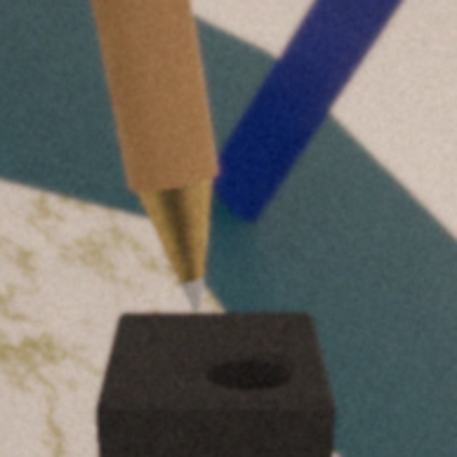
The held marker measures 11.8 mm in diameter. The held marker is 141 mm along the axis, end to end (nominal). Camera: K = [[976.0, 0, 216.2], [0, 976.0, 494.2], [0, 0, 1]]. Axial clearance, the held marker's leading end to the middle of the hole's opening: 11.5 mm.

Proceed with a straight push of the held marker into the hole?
No. Swing the held marker's rear end 9 deg right and 3 deg toward the camera, pivoting on its leading end. Move the held marker 7 mm right and 6 mm away from the camera. Then push it straight in.
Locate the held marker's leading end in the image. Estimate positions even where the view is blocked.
x=196, y=309
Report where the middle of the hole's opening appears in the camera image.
x=248, y=369
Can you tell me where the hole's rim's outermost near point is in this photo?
x=249, y=387
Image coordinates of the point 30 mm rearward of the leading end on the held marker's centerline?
x=155, y=75
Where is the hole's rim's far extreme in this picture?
x=247, y=353
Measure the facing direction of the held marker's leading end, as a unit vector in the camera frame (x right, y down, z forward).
[0.16, 0.88, 0.45]
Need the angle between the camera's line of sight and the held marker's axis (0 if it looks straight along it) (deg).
74 deg
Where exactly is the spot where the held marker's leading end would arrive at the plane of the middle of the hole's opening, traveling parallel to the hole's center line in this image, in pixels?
x=197, y=386
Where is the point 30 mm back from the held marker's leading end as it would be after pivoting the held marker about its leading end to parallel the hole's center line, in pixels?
x=194, y=73
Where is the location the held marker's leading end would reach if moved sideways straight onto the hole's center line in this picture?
x=250, y=294
